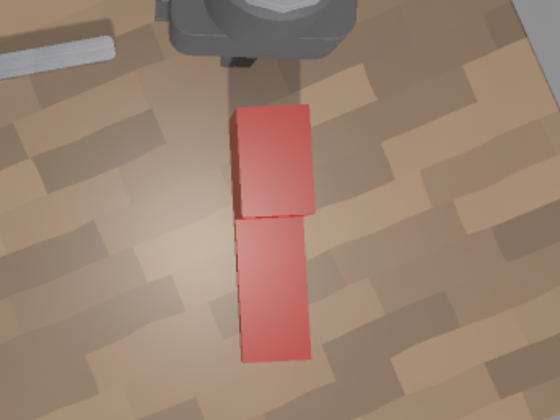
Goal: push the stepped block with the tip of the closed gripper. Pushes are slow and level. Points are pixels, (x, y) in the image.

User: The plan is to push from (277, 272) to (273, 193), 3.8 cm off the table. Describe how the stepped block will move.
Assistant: It slides along with almost no turn.
